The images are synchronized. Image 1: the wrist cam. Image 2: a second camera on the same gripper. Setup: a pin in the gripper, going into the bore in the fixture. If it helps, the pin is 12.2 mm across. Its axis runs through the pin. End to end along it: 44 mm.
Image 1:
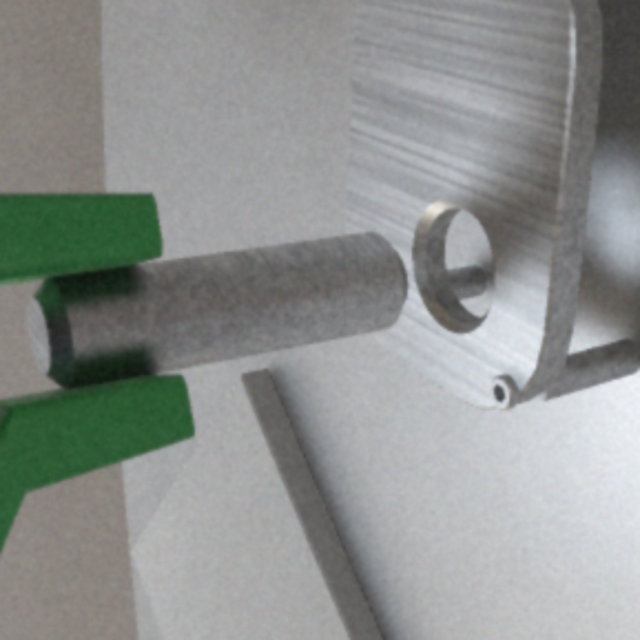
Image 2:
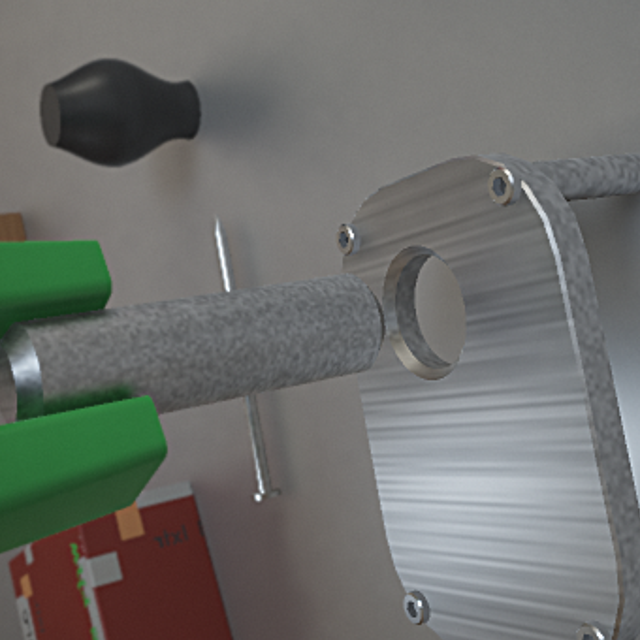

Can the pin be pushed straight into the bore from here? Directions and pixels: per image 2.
Yes. It's lined up and straight, so guide it straight in.
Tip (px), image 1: [389, 278]
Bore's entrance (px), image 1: [451, 267]
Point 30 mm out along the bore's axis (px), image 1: [240, 304]
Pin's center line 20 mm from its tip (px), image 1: [244, 303]
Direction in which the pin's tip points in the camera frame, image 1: [0.84, -0.11, 0.54]
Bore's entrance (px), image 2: [422, 313]
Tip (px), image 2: [365, 320]
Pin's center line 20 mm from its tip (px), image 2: [221, 346]
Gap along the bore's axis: 9.2 mm
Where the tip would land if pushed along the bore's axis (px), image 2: [424, 310]
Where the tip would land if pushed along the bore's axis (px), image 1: [448, 267]
